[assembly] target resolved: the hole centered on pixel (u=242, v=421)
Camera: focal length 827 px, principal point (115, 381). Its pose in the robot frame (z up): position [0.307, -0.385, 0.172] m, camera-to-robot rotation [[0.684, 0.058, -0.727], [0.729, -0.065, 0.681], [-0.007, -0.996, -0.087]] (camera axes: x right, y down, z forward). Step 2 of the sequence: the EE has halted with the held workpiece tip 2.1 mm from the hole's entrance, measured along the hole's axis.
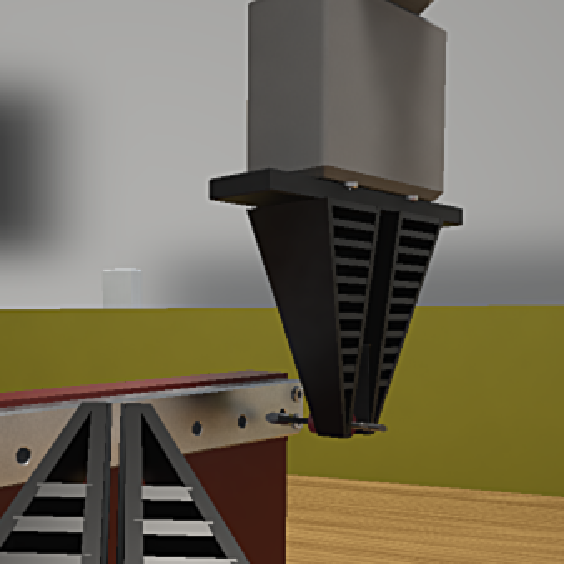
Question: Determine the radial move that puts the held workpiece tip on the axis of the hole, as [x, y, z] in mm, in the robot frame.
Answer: [0.0, -10.3, -0.6]
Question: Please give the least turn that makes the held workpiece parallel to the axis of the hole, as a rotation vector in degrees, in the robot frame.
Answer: [0, 0, -7]
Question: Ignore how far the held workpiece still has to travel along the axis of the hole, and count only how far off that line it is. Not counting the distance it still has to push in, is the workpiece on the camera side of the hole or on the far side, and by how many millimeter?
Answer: On the far side, 10.0 mm.
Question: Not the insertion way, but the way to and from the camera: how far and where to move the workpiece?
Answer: 10.0 mm closer to the camera
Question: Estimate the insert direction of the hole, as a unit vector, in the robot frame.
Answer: [-1.00, 0.00, 0.00]
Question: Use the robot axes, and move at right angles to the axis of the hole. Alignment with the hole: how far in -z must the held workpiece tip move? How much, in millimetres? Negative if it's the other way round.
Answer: 0.6
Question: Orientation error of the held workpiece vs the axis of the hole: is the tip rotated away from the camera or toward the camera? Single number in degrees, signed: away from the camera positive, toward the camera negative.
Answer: -7
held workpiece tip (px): (266, 417)
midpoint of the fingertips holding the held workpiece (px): (346, 434)
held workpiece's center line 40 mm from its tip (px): (381, 427)
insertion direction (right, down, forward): [-0.68, -0.06, 0.73]
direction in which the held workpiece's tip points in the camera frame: [-0.76, -0.05, 0.64]
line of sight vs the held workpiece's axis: 61 degrees
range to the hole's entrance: 27.8 cm
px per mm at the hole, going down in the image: 3.0
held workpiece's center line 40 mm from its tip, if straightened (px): (374, 429)
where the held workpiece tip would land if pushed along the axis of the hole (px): (261, 416)
